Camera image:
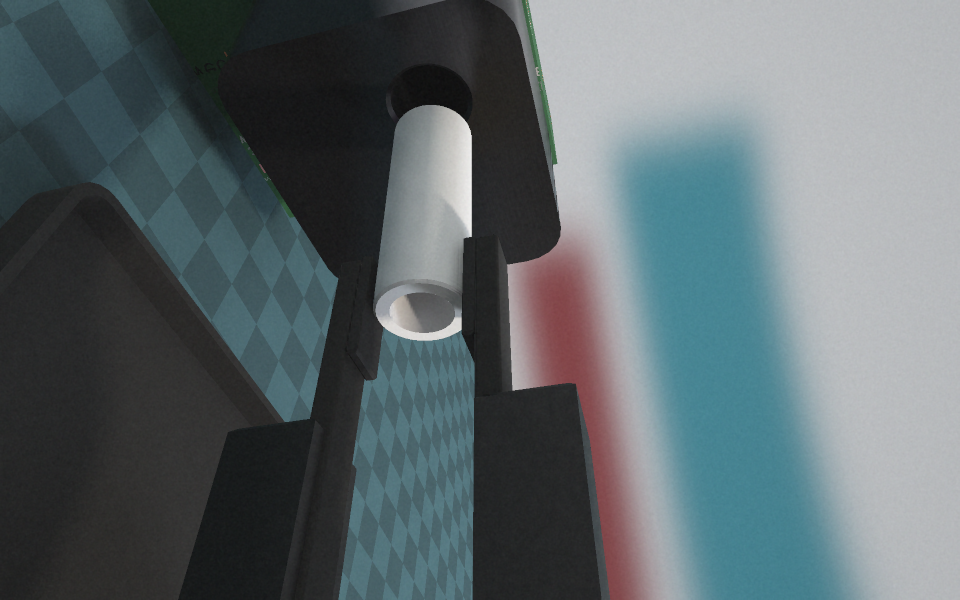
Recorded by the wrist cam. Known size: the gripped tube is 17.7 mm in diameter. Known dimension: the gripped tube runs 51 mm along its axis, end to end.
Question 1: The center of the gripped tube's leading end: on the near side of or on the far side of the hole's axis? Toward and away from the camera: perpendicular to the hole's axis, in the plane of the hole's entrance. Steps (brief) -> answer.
Tip at (433, 138), hole at (429, 103)
Gap along the axis ≈ 8.1 mm
Pushed straight in, it lands at (434, 117)
Its miss has a component of 13.7 px to the far side
Scale that way ≈ 3.62 px/mm
Offset = 13.7 / 3.62 = 3.8 mm
Answer: Far side
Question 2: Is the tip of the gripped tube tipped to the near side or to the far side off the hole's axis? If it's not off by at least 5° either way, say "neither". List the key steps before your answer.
Tip at (433, 138)
50 mm back along its center line: (422, 307)
If it were straight, that would be at (422, 307)
The difference has a component of 0.0 px to the far side
At about 3.45 px/mm, that's 0.0 / 3.45 = 0.0 mm
Its back end leans asin(0.0 / 50) = 0° that way
Answer: neither
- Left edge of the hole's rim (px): (390, 99)
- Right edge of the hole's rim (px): (468, 106)
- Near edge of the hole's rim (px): (431, 67)
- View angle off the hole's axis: 34°
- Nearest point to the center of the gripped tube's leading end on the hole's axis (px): (427, 123)
